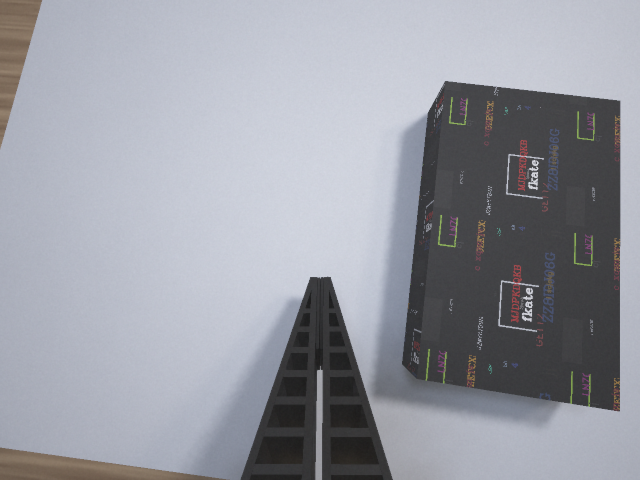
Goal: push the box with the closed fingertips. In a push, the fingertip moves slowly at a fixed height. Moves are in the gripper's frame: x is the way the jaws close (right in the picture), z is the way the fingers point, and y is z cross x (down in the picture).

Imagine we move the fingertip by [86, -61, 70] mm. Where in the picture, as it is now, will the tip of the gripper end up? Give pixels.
[486, 103]

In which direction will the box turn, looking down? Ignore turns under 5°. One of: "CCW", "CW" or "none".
CW

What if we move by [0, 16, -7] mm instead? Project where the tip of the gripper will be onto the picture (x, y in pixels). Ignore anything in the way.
[321, 321]
